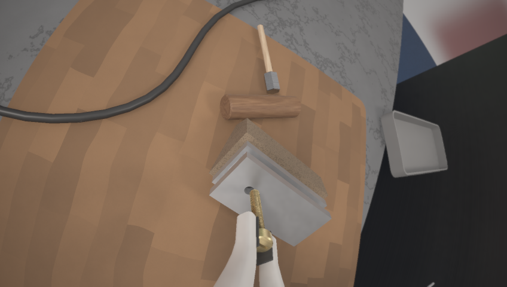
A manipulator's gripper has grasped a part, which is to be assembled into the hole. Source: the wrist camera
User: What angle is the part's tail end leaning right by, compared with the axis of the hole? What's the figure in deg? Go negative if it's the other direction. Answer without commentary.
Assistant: 3
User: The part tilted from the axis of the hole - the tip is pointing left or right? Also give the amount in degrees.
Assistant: 3° left
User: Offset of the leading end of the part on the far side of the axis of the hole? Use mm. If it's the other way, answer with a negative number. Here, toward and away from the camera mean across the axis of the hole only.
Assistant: -1.4
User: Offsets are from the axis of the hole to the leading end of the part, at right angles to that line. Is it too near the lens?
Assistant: Yes
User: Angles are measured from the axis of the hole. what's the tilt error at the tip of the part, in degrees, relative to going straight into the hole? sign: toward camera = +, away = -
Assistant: -2°
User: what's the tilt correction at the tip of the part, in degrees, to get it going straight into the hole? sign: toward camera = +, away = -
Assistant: +2°
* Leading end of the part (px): (254, 193)
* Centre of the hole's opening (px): (249, 190)
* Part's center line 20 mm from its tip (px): (257, 214)
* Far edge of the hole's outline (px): (249, 194)
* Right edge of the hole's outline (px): (254, 190)
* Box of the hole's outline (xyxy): [244, 186, 254, 194]
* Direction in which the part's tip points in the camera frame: [-0.07, -0.42, 0.90]
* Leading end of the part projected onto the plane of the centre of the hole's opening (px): (254, 188)
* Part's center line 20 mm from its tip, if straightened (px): (255, 215)
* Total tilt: 4°
